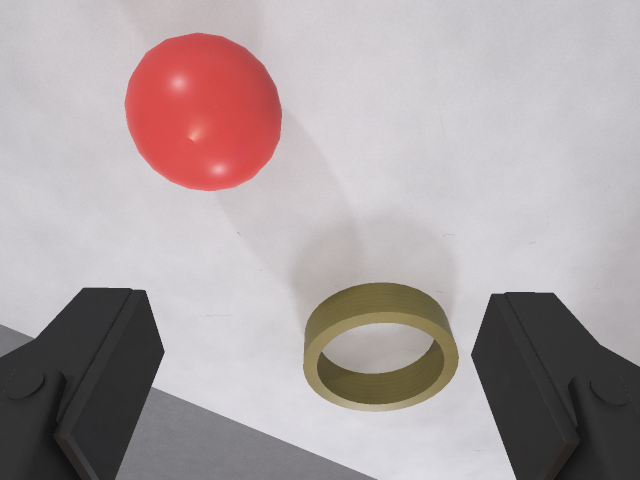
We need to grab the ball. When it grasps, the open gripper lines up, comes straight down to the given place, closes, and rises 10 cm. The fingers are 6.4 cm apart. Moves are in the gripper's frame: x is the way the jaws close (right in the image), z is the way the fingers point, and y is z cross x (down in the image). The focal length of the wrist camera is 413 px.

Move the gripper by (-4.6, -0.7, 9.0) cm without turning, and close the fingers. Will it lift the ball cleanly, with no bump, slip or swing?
Yes
